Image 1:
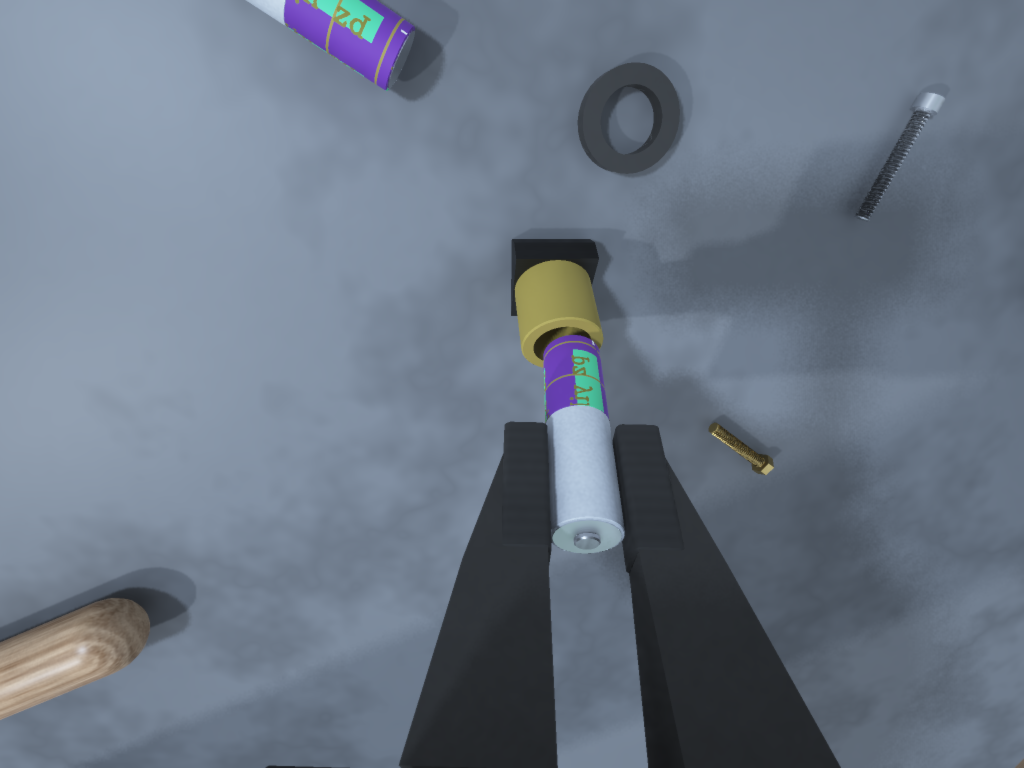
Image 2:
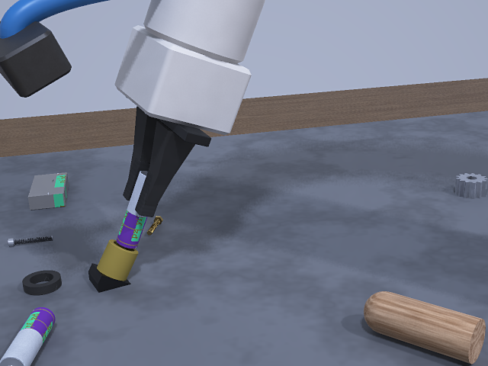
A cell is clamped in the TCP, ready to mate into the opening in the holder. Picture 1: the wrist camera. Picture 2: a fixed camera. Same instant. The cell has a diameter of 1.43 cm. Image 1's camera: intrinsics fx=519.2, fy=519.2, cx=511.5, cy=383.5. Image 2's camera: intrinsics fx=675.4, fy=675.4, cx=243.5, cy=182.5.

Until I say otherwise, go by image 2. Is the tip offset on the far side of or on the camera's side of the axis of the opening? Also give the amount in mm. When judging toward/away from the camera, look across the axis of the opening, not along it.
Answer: 3.1 mm to the far side
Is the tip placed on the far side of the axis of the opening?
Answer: Yes
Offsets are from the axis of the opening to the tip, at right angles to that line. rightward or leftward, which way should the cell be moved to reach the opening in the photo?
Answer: leftward
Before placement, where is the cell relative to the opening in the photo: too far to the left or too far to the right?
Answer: It's too far to the right.
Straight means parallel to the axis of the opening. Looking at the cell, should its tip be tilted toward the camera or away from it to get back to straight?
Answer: toward
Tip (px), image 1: [571, 355]
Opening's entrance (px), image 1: [562, 345]
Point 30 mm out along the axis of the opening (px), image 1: [581, 453]
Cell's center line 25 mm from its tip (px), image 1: [577, 432]
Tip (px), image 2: [126, 244]
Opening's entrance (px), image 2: [124, 246]
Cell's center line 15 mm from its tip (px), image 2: [133, 223]
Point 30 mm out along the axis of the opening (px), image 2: [143, 204]
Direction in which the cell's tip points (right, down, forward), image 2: [-0.35, 0.91, 0.23]
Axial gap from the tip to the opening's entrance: 1.4 mm
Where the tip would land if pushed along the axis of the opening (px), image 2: [125, 245]
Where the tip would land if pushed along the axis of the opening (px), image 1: [570, 350]
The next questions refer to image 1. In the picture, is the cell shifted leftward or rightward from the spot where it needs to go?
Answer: It's shifted rightward.
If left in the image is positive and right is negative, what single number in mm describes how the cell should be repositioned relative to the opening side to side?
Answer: +1.8 mm
